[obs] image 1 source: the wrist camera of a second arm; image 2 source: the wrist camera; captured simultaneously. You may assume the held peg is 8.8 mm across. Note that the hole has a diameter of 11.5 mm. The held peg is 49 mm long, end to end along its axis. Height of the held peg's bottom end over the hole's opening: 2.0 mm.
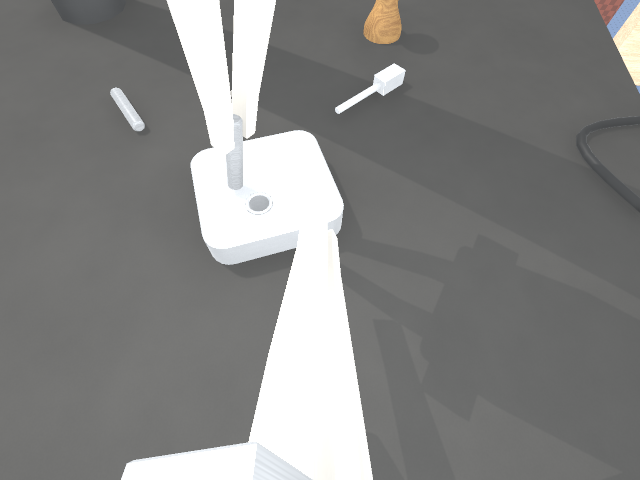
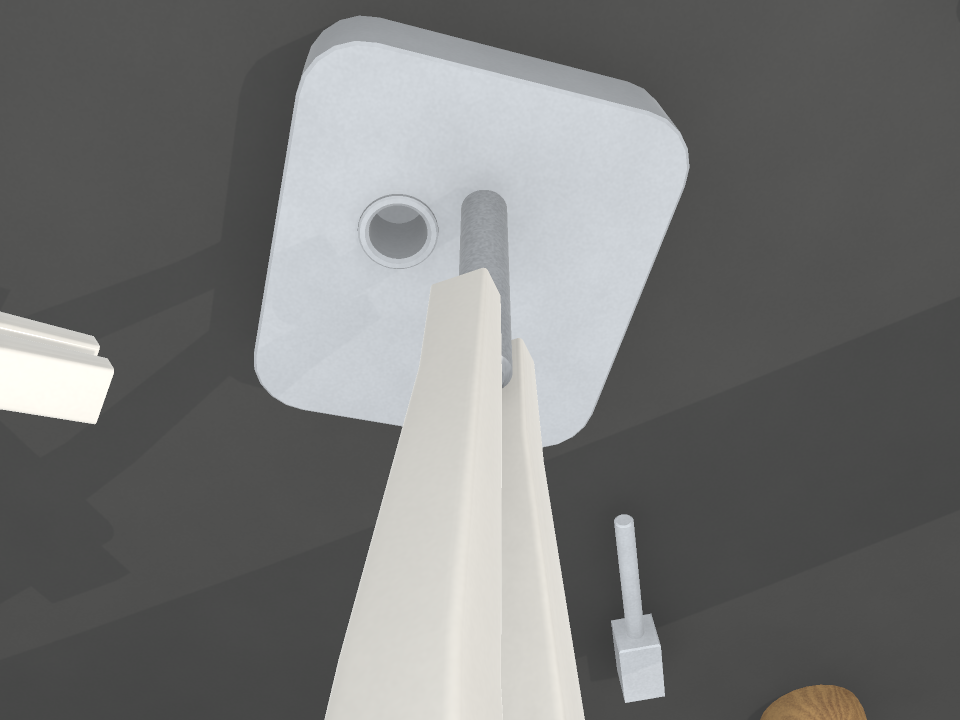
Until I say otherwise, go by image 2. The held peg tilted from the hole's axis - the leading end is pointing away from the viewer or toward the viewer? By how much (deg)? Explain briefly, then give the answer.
If it were straight, the held peg would be seen about 24° from end-on
It's seen about 32° from end-on
Its rear end leans 32 - 24 = 8° away from the viewer, so its leading end points toward the viewer
So: toward, 8°
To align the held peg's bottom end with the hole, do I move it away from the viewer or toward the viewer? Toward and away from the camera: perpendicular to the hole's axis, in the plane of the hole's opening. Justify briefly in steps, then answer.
Image 2: leading end at [484, 206], hole at [398, 234]
Image 1: leading end at [235, 185], hole at [258, 202]
Let g be the gap along the axis, d the offset away from image 2's camera, and s the offset to the right in image 2
s ≈ 17.1 mm
In image 2 it looks -5.5 mm out along the axis: 0.43 g + 0.9 d - 0.1 s = -5.5
In image 1 it looks 12.4 mm out along the axis: 0.61 g + 0.28 d + 0.74 s = 12.4
Solving: g = 1.9 mm, d = -5.1 mm
So: away
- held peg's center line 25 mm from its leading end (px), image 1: [234, 154]
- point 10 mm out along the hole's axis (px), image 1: [256, 191]
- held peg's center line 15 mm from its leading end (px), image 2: [484, 251]
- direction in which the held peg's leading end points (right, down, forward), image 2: [0.00, -0.67, 0.75]
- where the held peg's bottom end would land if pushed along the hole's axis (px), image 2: [483, 201]
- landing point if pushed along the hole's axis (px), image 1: [236, 187]
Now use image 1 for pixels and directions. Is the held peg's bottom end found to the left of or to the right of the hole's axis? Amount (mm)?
left, 10.3 mm
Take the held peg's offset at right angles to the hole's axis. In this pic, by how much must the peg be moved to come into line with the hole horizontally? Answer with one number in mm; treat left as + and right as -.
-10.3 mm
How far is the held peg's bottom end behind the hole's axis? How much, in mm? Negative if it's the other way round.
14.6
